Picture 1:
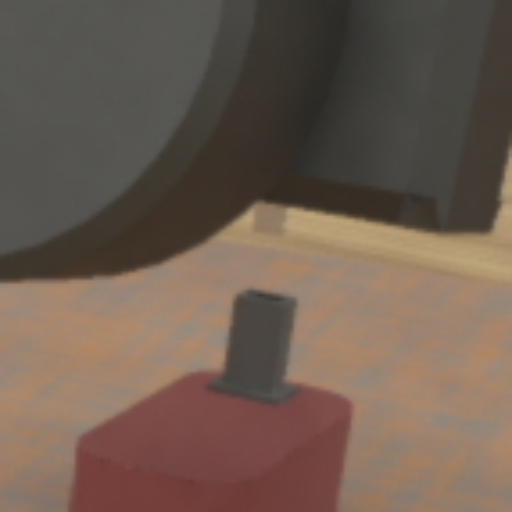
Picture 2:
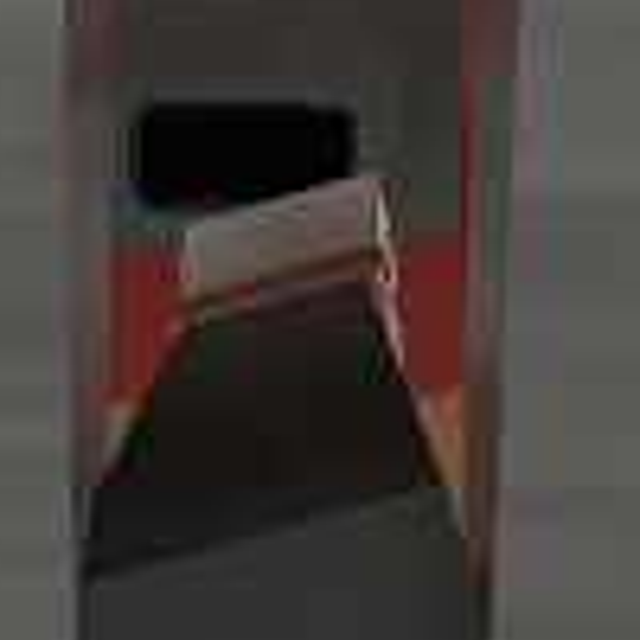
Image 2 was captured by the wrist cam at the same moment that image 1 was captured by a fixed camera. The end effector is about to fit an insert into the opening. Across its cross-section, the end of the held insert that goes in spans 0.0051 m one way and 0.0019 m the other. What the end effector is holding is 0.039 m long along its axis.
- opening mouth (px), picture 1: (266, 295)
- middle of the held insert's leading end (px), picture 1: (267, 233)
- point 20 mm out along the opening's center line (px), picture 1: (284, 175)
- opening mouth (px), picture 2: (244, 158)
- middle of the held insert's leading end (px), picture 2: (290, 230)
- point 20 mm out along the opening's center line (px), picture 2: (227, 293)
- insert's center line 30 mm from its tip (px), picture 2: (281, 526)
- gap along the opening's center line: 10.2 mm
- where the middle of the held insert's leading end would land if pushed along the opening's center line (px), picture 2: (294, 165)
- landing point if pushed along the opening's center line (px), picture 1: (258, 293)
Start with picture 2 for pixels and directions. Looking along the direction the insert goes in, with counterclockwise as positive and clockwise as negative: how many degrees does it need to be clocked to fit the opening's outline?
-17.2°
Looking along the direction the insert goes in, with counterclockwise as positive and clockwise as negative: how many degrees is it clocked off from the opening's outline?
17.2°
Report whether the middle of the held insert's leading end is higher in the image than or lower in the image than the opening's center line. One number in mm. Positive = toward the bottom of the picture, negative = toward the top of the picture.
0.2
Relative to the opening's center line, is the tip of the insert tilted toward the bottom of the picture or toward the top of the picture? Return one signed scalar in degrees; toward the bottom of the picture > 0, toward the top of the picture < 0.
-1.4
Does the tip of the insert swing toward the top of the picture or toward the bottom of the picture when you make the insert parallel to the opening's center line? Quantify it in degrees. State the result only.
down, 1.4 degrees
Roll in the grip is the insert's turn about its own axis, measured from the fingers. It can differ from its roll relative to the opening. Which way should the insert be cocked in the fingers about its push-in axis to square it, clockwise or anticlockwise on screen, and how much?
clockwise, 17.2°
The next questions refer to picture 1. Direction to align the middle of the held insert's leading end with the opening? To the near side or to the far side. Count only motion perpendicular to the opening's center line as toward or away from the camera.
near side
